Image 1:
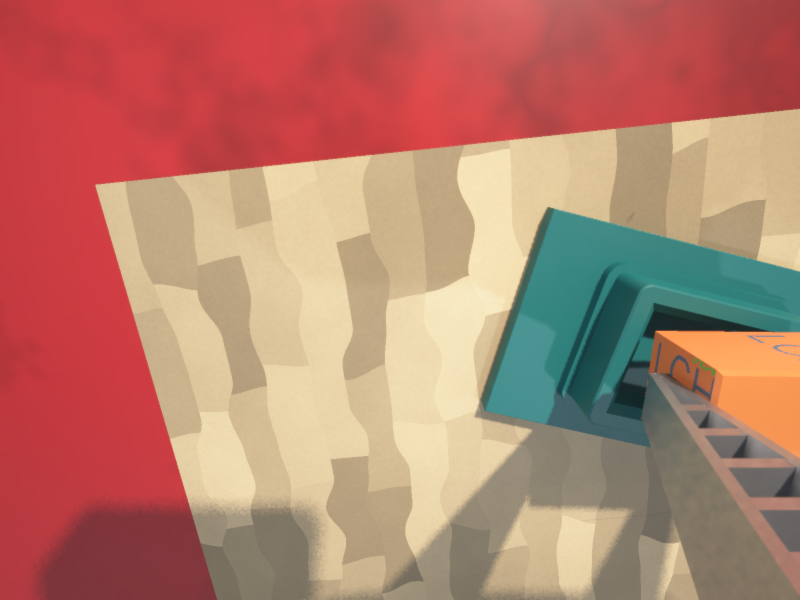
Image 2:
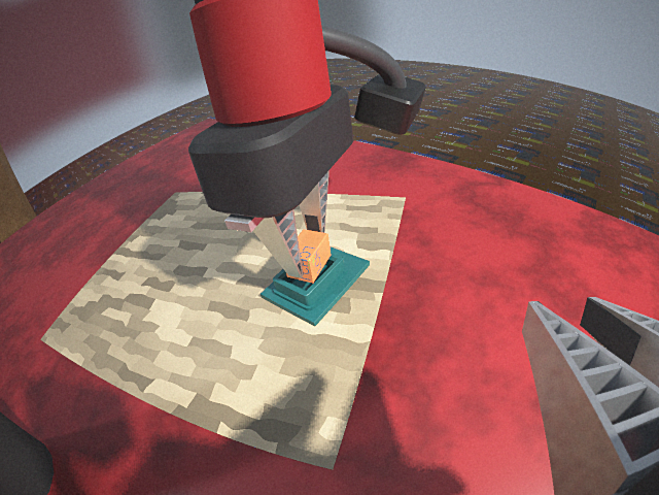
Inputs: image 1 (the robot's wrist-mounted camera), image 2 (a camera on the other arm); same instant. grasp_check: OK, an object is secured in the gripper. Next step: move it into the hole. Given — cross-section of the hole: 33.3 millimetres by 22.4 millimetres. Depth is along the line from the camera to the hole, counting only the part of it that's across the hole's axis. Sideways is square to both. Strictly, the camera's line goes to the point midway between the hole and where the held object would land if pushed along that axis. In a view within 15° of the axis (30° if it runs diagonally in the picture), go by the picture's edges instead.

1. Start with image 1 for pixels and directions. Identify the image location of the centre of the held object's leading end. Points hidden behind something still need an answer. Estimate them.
(721, 375)
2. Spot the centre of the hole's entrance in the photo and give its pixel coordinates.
(709, 378)
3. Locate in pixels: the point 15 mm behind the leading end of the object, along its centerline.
(777, 411)
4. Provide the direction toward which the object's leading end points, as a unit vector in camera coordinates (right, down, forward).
[0.03, -0.26, 0.96]
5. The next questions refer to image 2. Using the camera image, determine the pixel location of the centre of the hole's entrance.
(308, 268)
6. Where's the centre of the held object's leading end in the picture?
(309, 266)
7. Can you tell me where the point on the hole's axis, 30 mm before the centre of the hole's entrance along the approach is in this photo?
(300, 235)
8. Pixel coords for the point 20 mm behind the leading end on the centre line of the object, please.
(305, 244)
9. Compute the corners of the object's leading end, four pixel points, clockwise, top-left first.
(307, 251), (329, 256), (312, 282), (288, 277)
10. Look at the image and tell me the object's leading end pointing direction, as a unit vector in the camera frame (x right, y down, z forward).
[0.08, 0.78, 0.63]
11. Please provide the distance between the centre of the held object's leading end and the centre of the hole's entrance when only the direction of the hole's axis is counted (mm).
2.5 mm
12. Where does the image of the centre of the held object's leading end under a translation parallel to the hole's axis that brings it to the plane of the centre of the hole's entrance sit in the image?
(310, 269)
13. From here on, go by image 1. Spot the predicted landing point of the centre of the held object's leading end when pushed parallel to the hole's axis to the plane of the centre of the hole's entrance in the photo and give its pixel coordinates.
(713, 370)
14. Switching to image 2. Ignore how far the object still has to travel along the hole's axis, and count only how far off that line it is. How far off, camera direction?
1.5 mm too close to the camera.
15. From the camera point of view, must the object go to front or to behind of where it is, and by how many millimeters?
To behind, 1.5 mm
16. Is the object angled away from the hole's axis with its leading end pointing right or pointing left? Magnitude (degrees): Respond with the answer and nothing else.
left, 3°
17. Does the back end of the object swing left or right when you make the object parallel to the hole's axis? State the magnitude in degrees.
left, 3°
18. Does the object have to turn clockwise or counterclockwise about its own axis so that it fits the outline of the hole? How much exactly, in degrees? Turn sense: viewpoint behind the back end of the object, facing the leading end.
clockwise, 14°
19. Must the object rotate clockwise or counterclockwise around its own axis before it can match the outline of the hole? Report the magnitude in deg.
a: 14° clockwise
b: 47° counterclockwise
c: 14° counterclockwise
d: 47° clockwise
a
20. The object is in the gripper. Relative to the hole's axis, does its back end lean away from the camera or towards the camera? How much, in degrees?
0°
